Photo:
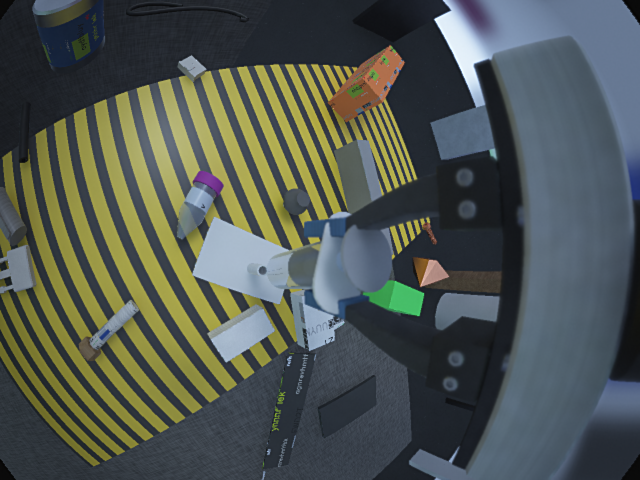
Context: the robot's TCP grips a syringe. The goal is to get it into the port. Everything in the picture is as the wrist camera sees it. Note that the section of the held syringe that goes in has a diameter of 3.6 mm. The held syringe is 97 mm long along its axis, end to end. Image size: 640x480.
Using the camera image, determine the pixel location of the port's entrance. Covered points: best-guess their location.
(262, 270)
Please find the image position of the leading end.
(268, 273)
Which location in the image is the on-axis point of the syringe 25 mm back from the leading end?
(283, 270)
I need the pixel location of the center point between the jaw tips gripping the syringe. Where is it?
(316, 262)
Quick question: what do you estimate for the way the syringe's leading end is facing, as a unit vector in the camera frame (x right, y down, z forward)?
[-0.57, 0.18, 0.80]
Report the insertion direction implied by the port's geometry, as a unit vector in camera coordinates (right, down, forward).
[-0.58, 0.04, 0.81]
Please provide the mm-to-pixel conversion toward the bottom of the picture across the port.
1.4
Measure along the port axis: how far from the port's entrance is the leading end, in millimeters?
8 mm
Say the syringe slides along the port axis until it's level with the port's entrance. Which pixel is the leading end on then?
(263, 272)
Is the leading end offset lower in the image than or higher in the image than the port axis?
Lower
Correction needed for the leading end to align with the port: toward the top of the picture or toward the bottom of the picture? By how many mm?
1 mm up
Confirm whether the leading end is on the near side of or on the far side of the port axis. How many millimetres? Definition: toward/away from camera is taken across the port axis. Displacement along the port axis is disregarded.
1 mm to the far side
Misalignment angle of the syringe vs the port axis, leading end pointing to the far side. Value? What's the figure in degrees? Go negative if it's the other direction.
2
